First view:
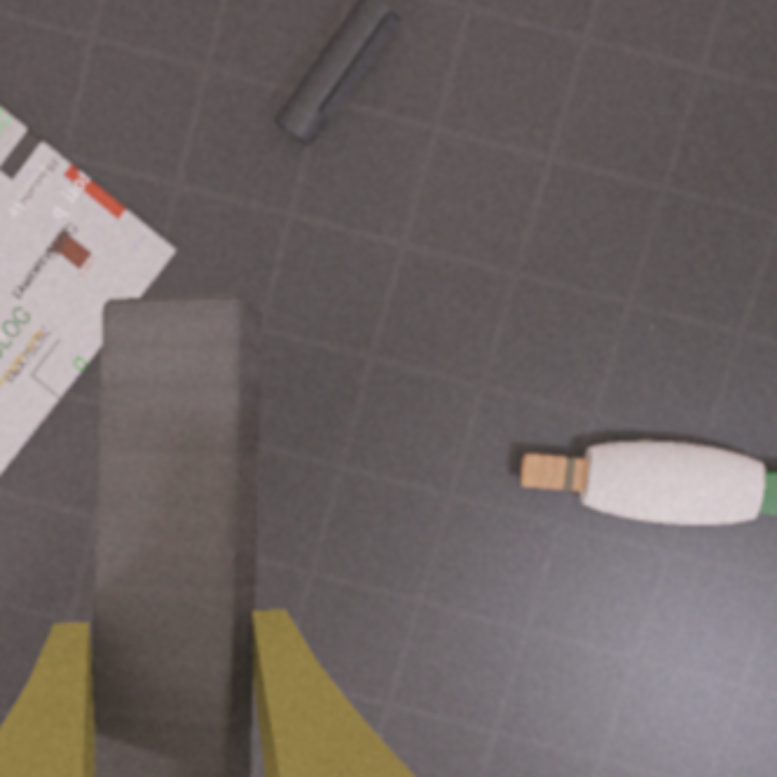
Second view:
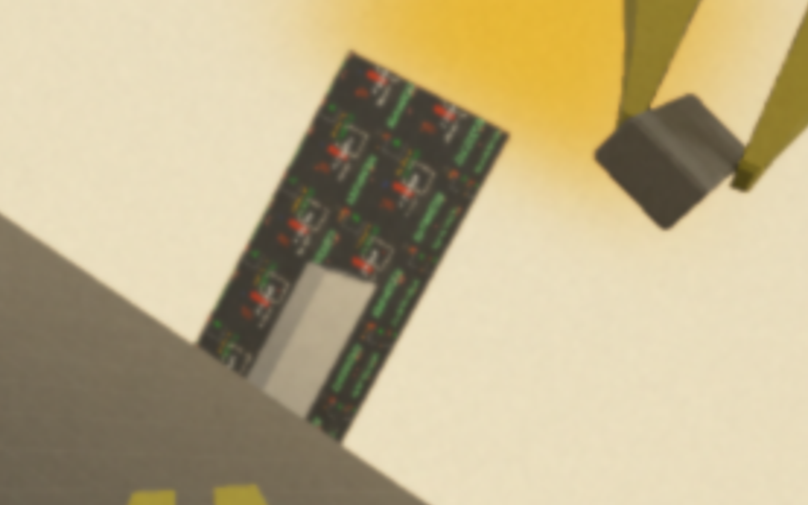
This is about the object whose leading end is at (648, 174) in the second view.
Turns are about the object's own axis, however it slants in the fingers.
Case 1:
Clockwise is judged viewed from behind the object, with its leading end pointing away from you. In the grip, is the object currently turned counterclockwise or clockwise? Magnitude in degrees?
counterclockwise, 23°
